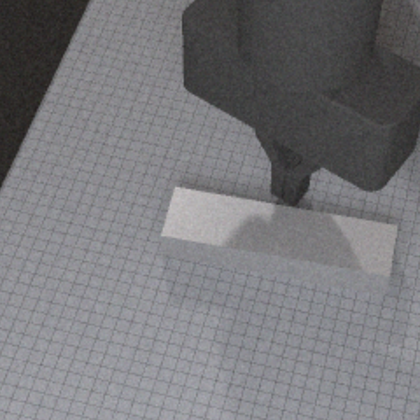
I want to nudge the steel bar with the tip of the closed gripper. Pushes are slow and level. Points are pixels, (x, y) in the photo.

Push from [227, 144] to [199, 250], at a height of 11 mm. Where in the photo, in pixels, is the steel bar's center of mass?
[279, 240]

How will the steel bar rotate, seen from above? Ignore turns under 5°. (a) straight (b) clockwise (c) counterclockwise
c
